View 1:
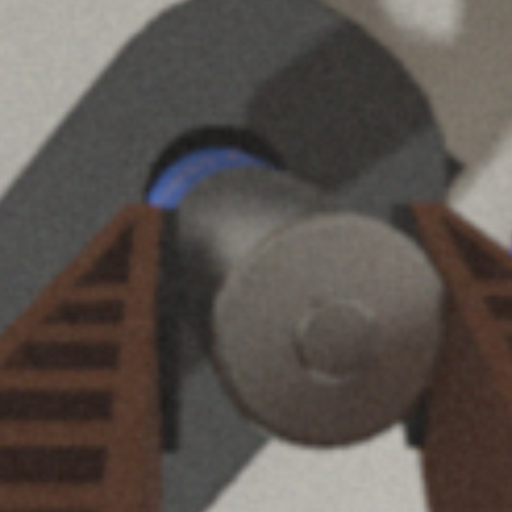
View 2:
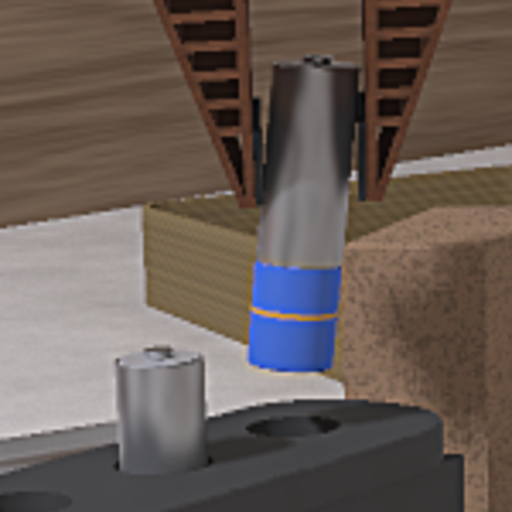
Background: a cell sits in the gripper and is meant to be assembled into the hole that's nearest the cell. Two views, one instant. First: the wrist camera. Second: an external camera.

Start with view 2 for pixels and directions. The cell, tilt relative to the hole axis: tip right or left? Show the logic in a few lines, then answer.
Tip at (289, 365)
50 mm back along its center line: (316, 63)
If it were straight, that would be at (280, 63)
The difference has a component of 36.7 px right
At about 6.24 px/mm, that's 36.7 / 6.24 = 5.9 mm
Its rear end leans asin(5.9 / 50) = 7° that way, so its tip points left
Final answer: Left
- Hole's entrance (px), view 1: (219, 199)
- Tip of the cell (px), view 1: (218, 221)
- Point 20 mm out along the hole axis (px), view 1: (223, 224)
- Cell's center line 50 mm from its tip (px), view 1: (334, 336)
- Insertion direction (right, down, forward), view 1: [0.01, -0.17, 0.98]
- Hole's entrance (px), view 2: (293, 426)
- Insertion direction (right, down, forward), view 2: [0.08, 0.96, 0.27]
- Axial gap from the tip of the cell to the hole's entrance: 10.8 mm
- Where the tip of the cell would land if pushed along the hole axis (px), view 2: (291, 427)
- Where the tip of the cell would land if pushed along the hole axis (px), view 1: (216, 208)
